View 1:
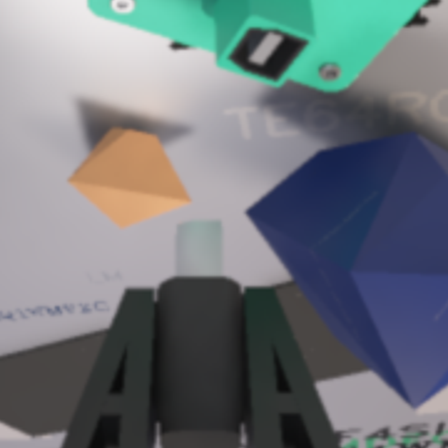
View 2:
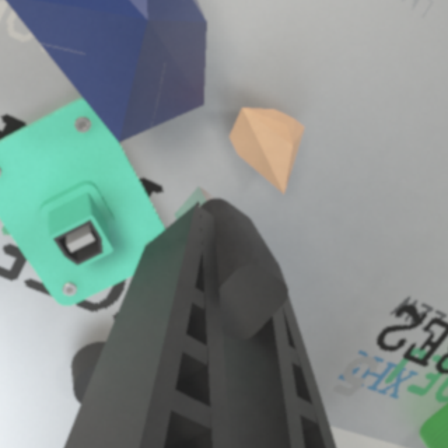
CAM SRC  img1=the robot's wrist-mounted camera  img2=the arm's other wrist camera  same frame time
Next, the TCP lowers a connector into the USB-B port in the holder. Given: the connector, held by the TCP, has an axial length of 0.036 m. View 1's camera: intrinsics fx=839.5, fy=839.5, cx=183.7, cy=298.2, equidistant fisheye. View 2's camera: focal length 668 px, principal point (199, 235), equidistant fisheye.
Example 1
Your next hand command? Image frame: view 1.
Turn the connector 25° clockwise, as seen from its tail end. Shift the connector 11.4 mm to the right and 26.3 mm toward the viewer. Then guide it straight in.

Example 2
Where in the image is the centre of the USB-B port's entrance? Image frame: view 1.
(265, 52)

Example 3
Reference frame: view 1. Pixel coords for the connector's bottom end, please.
(199, 232)

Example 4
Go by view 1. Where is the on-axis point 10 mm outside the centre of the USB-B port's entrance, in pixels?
(270, 103)

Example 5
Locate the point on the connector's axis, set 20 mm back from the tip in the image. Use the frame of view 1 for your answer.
(199, 344)

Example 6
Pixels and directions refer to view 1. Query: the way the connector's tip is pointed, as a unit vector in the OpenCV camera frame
[0.00, -0.88, 0.47]

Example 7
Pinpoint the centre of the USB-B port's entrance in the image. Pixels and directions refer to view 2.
(81, 244)

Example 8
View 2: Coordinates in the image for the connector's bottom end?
(199, 208)

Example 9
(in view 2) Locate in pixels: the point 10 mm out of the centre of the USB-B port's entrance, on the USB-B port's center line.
(83, 266)

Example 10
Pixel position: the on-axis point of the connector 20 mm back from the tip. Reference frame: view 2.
(221, 255)

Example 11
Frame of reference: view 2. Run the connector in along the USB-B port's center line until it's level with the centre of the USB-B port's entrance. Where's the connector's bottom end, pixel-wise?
(185, 181)

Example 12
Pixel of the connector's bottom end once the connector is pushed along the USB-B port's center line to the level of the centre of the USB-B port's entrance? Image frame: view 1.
(198, 162)
